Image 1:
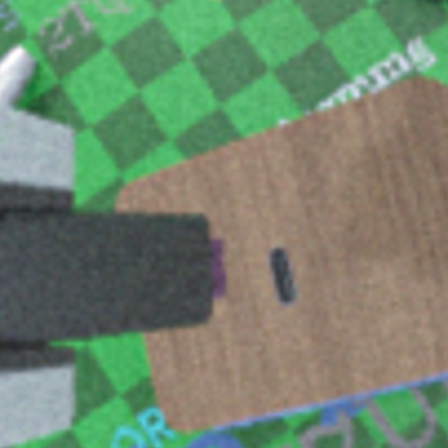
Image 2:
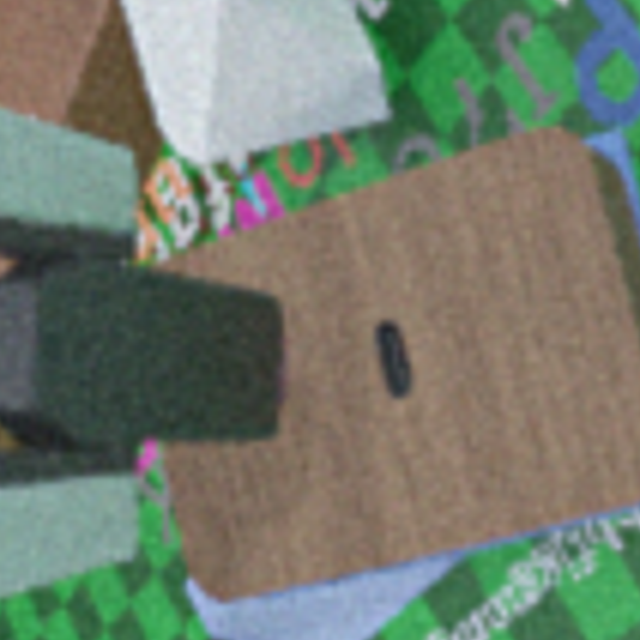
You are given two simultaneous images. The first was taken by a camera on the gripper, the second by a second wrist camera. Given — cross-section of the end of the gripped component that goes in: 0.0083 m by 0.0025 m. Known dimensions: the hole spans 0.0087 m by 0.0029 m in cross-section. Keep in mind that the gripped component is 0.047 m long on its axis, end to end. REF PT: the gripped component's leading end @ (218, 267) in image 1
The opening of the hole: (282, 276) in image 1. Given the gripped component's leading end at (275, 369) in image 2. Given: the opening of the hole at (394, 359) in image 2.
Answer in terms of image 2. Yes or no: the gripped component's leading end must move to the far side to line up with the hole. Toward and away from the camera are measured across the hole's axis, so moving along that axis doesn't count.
No
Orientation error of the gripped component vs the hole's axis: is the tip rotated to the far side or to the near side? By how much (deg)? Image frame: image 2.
Far side, 3 deg
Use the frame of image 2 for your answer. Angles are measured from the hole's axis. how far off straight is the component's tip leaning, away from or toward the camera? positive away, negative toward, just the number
+3°
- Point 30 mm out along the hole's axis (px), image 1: (175, 279)
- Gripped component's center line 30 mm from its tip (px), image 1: (66, 275)
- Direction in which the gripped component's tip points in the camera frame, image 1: [0.52, -0.04, 0.85]
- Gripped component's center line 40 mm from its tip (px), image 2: (59, 351)
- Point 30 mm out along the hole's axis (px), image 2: (272, 353)
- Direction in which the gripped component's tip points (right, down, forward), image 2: [0.32, 0.04, 0.95]
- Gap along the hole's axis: 24 mm
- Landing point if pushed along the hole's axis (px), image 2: (371, 372)
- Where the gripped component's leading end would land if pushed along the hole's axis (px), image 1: (298, 266)
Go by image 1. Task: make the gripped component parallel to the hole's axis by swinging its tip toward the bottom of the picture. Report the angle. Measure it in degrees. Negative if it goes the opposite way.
1
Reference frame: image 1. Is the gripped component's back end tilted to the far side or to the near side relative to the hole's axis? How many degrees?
Far side, 3 deg
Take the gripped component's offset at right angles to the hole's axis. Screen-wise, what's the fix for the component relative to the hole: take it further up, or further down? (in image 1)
Take it further down on the screen.
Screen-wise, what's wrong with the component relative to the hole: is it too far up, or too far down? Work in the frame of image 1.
It's too far up on the screen.
